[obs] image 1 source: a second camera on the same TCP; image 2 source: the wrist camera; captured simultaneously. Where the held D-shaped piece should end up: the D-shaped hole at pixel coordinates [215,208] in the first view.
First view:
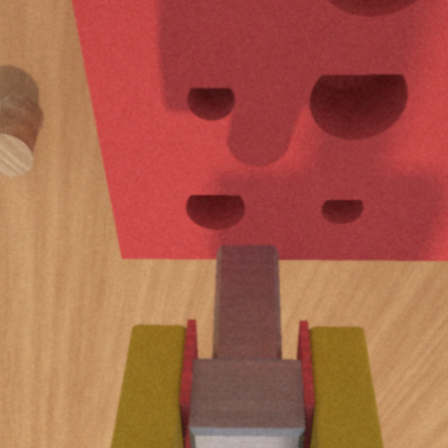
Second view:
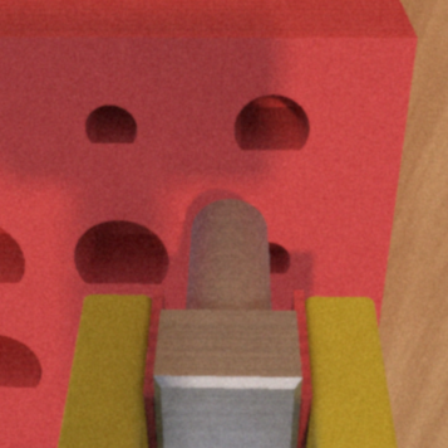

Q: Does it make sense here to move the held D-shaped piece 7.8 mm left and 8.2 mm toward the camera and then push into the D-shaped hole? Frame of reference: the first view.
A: Not yet. That move goes the wrong way. Shift the held D-shaped piece 7.8 mm left and 8.2 mm away from the camera. Then slide it straight in.
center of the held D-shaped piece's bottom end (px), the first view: x=247, y=254
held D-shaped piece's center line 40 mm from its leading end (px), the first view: x=246, y=413
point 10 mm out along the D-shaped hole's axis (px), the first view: x=214, y=237
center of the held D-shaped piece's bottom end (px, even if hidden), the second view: x=229, y=228
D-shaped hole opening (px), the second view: x=271, y=129
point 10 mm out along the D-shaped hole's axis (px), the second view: x=273, y=154
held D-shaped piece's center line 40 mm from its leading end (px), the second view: x=227, y=384
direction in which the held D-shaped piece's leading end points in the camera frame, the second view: [0.03, -0.58, 0.81]
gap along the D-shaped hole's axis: 23.3 mm
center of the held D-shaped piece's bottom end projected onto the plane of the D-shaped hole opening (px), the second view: x=230, y=165
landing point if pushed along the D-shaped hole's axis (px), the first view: x=248, y=184
